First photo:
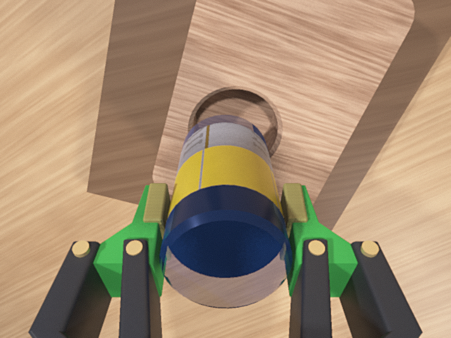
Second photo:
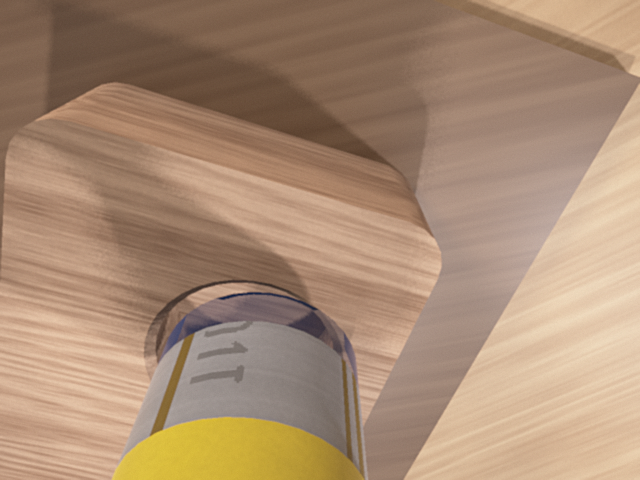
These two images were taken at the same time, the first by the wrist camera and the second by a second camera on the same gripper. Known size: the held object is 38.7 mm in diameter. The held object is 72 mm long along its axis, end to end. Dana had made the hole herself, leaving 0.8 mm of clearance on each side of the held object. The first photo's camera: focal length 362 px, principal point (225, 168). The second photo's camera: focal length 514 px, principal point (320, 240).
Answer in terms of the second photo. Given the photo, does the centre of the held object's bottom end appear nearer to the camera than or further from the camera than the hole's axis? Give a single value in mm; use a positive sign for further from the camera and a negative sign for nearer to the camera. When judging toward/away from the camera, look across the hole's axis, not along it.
-7
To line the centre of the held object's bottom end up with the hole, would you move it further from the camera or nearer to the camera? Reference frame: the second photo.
Further
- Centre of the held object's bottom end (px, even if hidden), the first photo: (224, 152)
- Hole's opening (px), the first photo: (235, 132)
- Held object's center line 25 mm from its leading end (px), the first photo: (225, 181)
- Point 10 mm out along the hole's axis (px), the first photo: (235, 141)
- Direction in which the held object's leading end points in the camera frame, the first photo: [-0.01, -0.50, 0.86]
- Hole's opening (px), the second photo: (244, 364)
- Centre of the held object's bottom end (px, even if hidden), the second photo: (261, 365)
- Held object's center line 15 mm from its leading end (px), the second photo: (253, 423)
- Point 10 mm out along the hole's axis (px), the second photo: (238, 396)
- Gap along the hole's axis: 8 mm
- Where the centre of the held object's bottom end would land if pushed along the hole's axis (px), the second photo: (264, 340)
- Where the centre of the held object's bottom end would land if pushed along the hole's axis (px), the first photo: (224, 144)
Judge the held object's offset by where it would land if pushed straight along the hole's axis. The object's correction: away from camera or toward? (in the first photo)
Toward the camera.
